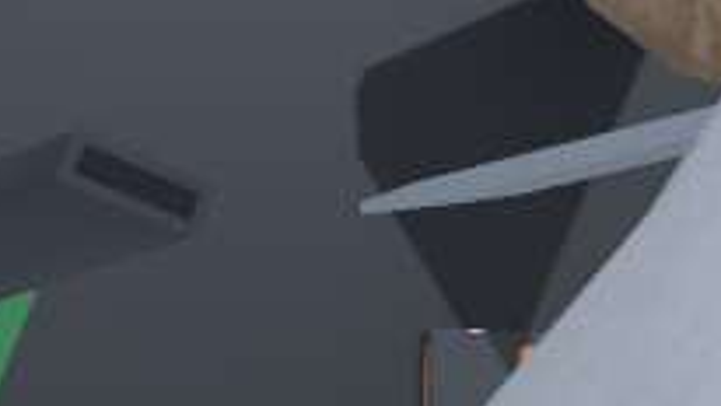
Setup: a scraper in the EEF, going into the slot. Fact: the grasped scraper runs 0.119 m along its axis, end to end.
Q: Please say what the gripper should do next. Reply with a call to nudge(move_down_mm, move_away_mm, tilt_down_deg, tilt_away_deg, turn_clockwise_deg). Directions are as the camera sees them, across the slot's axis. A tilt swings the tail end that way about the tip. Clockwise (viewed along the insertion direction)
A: nudge(-9.2, -8.7, -2, 3, 27)

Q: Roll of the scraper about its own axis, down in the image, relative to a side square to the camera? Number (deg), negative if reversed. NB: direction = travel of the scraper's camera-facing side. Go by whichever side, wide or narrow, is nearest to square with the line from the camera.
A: -7

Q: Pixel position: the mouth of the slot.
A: [138, 183]

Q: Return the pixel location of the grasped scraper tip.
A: [412, 202]

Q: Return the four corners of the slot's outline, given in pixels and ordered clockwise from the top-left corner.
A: [85, 143], [201, 193], [190, 221], [73, 172]

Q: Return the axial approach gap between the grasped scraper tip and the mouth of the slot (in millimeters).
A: 23 mm

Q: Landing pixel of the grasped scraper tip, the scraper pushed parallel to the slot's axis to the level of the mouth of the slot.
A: [254, 251]

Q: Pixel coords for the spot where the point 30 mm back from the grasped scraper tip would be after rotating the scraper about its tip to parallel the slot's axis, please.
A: [657, 127]
